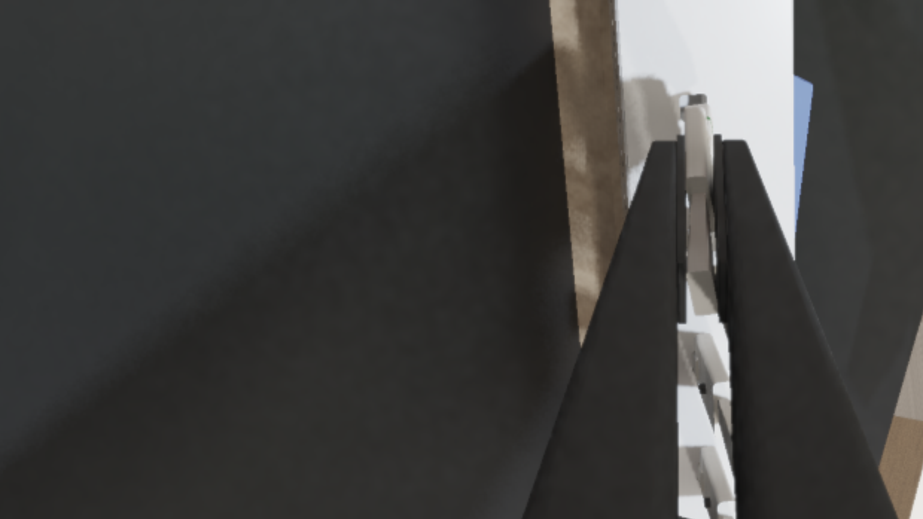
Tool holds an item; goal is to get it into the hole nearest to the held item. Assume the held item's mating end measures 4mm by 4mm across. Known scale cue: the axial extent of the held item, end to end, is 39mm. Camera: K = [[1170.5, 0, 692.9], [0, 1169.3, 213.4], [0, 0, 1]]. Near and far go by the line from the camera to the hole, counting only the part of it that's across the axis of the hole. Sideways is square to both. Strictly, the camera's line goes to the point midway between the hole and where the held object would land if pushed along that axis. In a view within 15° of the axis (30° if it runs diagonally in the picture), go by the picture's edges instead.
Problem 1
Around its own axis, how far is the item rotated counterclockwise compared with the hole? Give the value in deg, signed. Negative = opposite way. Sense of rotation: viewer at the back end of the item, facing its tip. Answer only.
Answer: 7.9
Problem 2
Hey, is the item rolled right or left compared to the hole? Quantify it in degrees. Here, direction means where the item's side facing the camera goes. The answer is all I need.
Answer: left, 7.9 degrees
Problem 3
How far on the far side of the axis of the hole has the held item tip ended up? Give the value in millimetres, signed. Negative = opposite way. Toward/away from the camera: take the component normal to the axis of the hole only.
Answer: 0.0
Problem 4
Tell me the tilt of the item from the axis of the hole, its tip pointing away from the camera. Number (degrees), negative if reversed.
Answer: -11.3
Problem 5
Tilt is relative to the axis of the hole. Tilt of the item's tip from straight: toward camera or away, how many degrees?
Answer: Toward, 11.3°
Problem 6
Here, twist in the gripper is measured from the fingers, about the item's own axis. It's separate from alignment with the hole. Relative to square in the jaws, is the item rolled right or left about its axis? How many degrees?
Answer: left, 7.9 degrees
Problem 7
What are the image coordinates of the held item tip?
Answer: [698, 114]
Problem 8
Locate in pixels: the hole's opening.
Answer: [693, 107]
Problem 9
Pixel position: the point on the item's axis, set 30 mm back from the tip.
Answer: [701, 245]
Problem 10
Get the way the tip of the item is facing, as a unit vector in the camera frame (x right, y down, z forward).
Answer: [-0.01, -0.65, 0.76]
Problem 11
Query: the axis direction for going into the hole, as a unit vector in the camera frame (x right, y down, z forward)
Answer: [-0.18, -0.37, 0.91]
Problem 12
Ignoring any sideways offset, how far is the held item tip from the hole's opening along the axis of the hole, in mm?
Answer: 3.8 mm
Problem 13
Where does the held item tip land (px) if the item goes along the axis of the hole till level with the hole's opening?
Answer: [693, 107]
